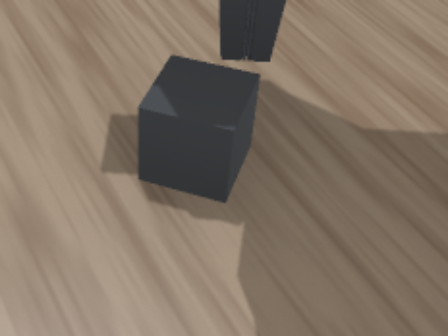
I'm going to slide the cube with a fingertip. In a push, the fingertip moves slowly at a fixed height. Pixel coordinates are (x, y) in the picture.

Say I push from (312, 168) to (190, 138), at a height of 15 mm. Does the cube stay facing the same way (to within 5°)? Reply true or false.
false
